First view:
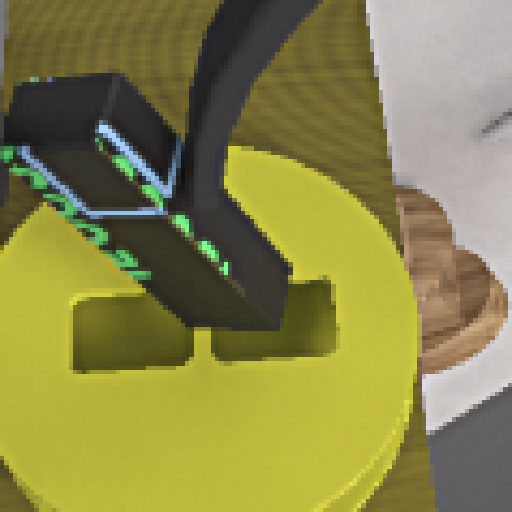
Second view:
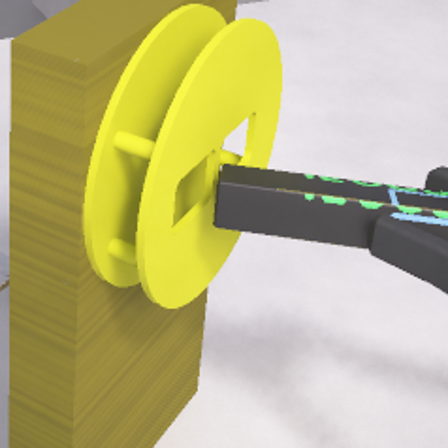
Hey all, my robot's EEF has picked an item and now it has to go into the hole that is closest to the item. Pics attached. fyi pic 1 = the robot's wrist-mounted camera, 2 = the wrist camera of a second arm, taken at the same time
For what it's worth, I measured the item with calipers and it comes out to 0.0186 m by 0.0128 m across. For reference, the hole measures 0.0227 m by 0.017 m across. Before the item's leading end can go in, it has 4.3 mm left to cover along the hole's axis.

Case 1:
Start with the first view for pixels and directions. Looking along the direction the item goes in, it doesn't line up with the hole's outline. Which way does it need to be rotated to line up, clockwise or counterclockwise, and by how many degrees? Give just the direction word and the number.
counterclockwise 16
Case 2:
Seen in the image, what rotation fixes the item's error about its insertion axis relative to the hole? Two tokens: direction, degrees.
anticlockwise 16
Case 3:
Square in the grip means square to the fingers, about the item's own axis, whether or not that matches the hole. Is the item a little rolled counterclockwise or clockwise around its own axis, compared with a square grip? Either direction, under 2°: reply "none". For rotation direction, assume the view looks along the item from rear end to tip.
clockwise
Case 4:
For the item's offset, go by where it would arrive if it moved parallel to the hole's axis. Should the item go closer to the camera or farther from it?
Closer
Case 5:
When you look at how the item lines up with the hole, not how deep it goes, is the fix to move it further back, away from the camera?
No
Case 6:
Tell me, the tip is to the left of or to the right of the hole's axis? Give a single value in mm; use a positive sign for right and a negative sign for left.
-5.2
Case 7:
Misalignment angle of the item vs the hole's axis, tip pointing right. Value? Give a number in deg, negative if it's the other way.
21
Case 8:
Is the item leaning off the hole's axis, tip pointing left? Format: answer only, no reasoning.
no
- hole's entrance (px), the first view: x=272, y=317
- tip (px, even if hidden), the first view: x=241, y=298
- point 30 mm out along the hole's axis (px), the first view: x=264, y=226
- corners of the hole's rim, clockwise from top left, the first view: x=207, y=281, x=331, y=272, x=339, y=354, x=211, y=364
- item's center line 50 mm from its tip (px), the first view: x=99, y=155
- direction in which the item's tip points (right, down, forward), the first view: [0.50, 0.34, 0.79]
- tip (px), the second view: x=217, y=194
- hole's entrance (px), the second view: x=194, y=192
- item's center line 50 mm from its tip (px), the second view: x=413, y=221
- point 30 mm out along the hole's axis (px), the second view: x=301, y=231
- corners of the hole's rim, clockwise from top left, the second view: x=176, y=183, x=216, y=146, x=211, y=199, x=171, y=239
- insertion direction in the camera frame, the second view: [-0.82, -0.25, 0.51]
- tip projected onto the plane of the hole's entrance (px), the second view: x=202, y=189
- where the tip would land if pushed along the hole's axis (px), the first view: x=242, y=310
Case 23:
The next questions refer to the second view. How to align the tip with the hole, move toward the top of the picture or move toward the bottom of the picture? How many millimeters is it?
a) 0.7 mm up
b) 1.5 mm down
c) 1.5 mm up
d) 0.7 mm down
b
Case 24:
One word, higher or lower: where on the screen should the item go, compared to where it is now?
lower
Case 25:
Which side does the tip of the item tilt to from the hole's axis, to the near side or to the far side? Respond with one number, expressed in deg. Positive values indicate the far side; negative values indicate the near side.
-17
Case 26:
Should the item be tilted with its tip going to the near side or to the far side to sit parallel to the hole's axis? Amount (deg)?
far side, 17°
